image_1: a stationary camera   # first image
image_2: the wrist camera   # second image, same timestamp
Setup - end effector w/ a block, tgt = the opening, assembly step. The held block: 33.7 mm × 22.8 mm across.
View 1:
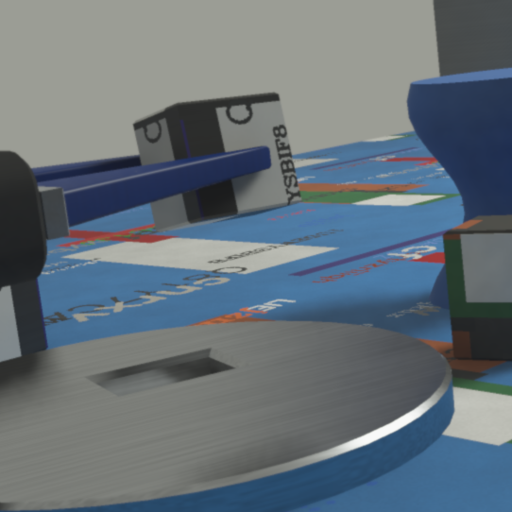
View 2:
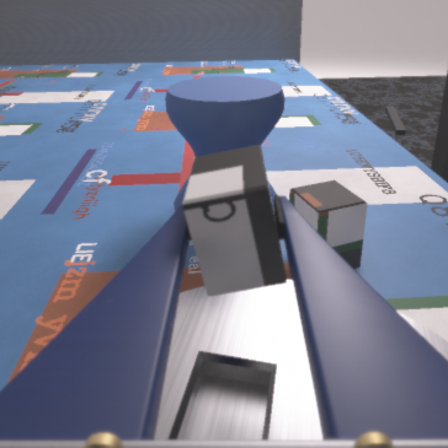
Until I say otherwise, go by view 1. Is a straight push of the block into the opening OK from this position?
Not yet. Swing the block's top 4.8° right and 10.3° toward the camera, pivoting on its leading end. Turn it 11.5° clockwise, as seen from its top. Shift the block 22.1 mm left and 6.4 mm toward the camera. Then guide it straight in.
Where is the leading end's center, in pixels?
(229, 217)
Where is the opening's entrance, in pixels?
(167, 370)
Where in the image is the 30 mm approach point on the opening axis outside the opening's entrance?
(153, 263)
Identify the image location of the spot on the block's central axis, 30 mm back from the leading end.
(206, 110)
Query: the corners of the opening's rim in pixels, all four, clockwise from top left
(93, 376), (208, 350), (243, 364), (123, 393)
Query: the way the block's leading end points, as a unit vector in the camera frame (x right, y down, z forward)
[0.21, 0.98, 0.02]
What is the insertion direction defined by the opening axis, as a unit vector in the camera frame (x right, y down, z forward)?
[0.11, 0.98, 0.19]
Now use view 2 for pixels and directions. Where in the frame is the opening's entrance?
(225, 408)
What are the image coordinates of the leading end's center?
(246, 257)
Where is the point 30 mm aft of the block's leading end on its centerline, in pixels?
(226, 172)
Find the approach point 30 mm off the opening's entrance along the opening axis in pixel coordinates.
(223, 331)
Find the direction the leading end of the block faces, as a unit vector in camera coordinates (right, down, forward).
[0.21, 0.93, 0.32]
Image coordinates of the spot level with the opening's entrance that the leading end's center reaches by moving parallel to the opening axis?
(246, 350)
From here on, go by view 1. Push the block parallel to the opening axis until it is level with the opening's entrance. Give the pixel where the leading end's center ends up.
(246, 354)
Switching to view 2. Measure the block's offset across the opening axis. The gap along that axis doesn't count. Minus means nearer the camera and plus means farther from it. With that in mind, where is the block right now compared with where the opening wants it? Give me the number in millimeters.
+21.9 mm
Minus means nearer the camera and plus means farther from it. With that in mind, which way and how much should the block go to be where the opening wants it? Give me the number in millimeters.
-21.9 mm
